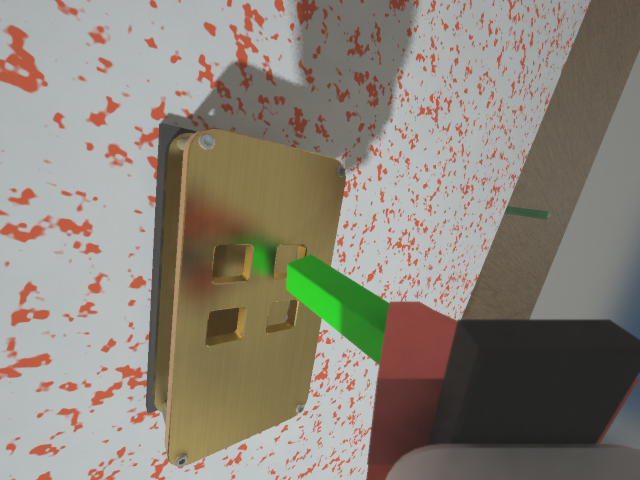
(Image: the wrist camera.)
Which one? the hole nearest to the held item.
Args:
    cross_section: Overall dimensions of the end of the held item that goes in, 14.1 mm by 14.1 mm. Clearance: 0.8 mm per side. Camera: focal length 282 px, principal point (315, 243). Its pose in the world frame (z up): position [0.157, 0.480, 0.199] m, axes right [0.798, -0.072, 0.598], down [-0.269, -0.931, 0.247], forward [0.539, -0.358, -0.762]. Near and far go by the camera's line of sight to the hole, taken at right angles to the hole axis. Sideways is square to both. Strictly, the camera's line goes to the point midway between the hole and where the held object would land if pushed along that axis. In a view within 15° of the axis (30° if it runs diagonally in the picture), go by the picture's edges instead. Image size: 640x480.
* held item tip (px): (299, 272)
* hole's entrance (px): (290, 261)
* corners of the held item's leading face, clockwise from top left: (287, 263), (312, 253), (310, 279), (286, 290)
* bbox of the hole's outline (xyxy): [273, 245, 307, 279]
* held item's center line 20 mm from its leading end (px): (331, 295)
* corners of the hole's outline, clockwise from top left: (278, 245), (307, 245), (302, 276), (273, 279)
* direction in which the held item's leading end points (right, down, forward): [-0.67, -0.39, 0.64]
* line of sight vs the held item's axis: 51 deg
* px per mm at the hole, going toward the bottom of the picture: 2.2

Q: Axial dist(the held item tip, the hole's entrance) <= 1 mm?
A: no
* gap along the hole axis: 8.3 mm
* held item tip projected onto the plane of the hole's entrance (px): (289, 266)

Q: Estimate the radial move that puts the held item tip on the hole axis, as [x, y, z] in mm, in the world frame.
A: [0.9, 2.1, 0.0]

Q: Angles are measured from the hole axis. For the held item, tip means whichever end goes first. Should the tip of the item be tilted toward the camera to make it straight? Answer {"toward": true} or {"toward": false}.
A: {"toward": false}

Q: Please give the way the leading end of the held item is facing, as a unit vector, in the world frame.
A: [-0.08, 0.18, -0.98]

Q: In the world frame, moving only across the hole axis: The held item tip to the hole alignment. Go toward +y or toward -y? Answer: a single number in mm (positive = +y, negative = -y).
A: 2.1

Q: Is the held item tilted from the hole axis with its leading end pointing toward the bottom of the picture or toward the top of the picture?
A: up

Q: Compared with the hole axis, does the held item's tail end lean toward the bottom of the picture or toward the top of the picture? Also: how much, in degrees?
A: 4 deg down

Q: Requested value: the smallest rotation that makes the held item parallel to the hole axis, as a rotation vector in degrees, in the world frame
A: [-10, -5, 0]

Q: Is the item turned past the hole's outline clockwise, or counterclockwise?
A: counterclockwise

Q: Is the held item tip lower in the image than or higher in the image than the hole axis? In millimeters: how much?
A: 2.1 mm lower

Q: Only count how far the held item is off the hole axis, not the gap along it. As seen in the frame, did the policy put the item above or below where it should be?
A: Below
